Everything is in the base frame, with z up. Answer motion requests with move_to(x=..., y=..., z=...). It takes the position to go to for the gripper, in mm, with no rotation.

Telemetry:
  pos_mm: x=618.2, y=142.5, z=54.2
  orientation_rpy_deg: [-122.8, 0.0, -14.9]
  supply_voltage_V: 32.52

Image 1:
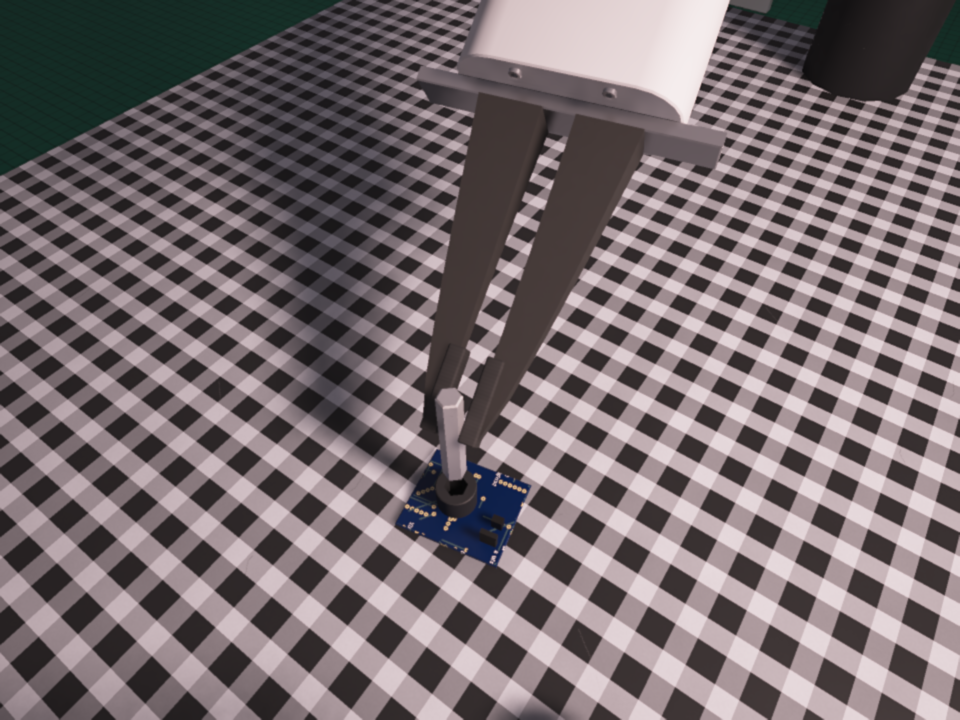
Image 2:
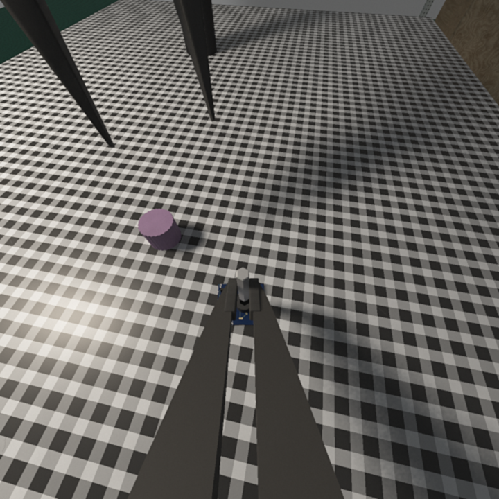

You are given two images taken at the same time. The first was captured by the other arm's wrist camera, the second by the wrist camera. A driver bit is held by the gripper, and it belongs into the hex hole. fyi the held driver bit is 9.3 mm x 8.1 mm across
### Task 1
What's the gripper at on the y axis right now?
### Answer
142.5
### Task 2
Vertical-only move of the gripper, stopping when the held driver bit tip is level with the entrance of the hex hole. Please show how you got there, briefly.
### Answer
Now at x=618.2, y=142.5, z=54.2
Move by x=0.0, y=0.0, z=-11.9
x: 618.2 + 0.0 = 618.2
y: 142.5 + 0.0 = 142.5
z: 54.2 - 11.9 = 42.3
=> move_to(x=618.2, y=142.5, z=42.3)
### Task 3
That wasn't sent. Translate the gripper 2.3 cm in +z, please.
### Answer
move_to(x=618.2, y=142.5, z=77.2)
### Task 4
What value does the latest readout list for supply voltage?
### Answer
32.52 V
